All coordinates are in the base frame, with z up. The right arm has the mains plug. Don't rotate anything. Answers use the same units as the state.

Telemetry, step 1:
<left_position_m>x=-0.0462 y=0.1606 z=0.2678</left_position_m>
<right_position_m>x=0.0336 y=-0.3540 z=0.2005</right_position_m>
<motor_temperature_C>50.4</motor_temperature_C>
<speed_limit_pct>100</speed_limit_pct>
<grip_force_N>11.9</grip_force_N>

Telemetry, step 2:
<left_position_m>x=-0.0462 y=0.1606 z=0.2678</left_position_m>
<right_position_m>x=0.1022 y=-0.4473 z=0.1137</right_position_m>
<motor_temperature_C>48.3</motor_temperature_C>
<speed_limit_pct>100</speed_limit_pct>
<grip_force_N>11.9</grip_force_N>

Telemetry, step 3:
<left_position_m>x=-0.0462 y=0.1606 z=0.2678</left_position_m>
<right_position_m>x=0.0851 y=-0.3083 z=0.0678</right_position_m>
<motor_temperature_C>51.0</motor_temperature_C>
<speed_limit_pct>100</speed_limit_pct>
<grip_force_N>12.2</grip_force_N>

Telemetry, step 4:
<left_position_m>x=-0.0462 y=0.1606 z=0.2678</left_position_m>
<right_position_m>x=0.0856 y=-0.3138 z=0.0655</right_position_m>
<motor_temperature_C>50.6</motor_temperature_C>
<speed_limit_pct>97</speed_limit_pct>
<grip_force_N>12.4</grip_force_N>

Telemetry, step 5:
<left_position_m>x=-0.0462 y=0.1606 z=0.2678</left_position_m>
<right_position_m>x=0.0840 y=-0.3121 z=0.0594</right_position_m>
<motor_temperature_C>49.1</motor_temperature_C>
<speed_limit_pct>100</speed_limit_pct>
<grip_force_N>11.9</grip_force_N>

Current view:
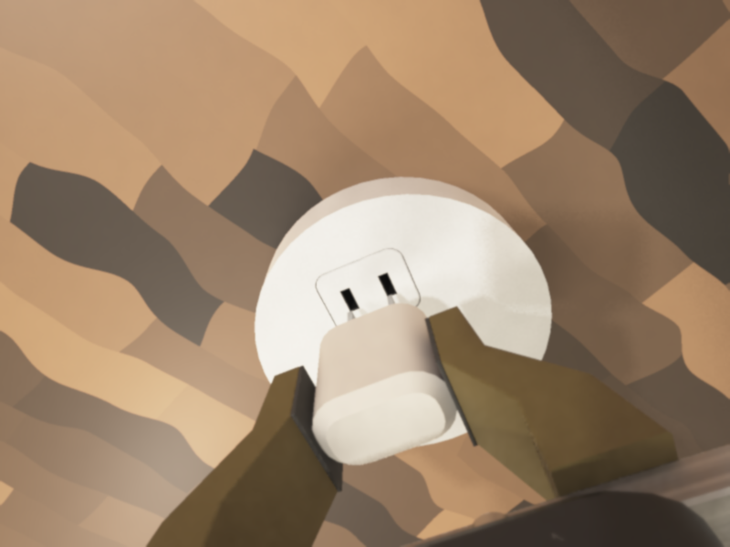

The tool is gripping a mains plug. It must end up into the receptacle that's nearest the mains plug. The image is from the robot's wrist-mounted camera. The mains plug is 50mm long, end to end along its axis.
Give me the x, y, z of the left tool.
x=-0.0462 y=0.1606 z=0.2678
